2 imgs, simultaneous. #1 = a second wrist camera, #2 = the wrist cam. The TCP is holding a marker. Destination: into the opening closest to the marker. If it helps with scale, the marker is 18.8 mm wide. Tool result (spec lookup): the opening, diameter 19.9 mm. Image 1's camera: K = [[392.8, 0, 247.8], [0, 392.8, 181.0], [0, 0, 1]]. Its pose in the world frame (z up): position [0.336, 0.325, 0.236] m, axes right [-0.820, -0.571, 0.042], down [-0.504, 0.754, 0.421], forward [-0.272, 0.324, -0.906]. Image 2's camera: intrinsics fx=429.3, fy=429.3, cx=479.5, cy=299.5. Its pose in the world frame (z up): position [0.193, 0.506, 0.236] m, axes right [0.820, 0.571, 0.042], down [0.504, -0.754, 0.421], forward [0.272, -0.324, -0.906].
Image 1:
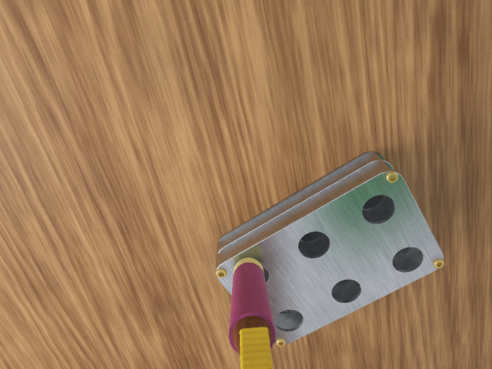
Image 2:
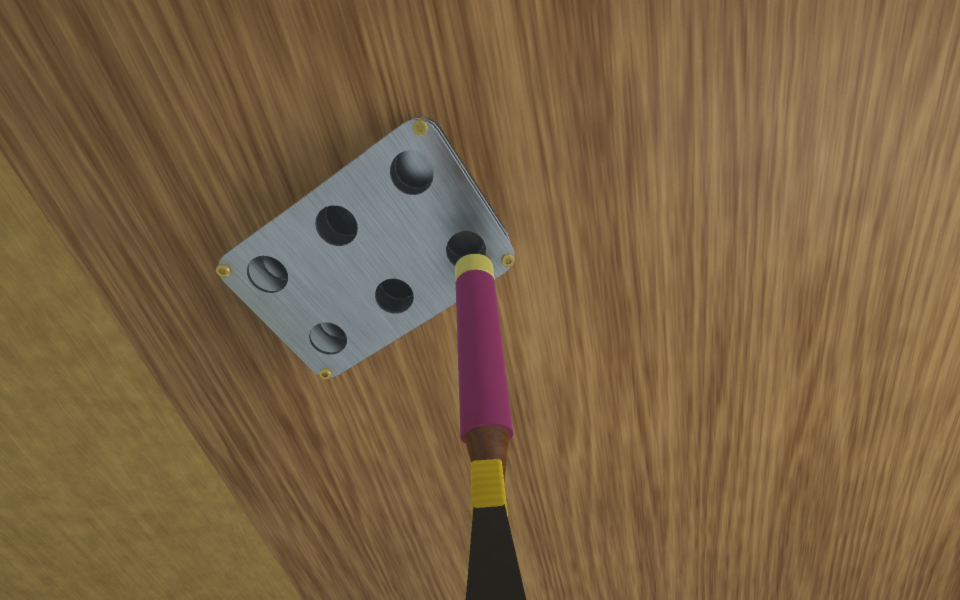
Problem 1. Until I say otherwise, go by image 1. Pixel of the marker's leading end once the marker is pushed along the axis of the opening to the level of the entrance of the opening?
(248, 268)
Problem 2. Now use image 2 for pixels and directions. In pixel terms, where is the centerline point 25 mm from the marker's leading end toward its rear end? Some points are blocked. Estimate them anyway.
(476, 303)
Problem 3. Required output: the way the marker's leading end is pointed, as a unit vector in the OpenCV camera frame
[-0.06, -0.73, 0.69]
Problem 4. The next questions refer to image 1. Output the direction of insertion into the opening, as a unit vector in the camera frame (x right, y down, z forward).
[-0.04, -0.42, 0.91]
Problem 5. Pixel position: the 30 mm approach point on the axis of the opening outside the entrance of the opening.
(256, 311)
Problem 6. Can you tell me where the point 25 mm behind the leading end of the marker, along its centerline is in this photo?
(249, 284)
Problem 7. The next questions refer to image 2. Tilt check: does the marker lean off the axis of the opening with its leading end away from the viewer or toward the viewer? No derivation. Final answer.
Toward
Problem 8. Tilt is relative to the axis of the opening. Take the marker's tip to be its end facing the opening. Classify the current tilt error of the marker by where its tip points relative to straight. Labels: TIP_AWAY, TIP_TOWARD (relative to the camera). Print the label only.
TIP_TOWARD
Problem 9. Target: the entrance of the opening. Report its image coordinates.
(466, 250)
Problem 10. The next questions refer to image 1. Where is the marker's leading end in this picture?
(248, 272)
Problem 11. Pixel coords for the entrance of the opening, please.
(254, 278)
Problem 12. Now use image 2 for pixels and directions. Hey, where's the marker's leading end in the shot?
(473, 266)
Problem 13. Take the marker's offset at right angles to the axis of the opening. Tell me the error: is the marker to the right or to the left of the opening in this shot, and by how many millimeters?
To the right, 3.4 millimeters
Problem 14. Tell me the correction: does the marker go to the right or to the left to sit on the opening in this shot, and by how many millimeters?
To the left, 3.4 millimeters
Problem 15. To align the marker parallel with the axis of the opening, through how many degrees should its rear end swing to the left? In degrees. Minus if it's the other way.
0
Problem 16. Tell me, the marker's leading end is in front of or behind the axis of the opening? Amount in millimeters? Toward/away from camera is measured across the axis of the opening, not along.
7.7 mm behind
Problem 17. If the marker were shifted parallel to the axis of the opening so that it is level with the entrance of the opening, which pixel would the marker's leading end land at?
(473, 264)
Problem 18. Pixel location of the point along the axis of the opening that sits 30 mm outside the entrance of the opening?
(466, 272)
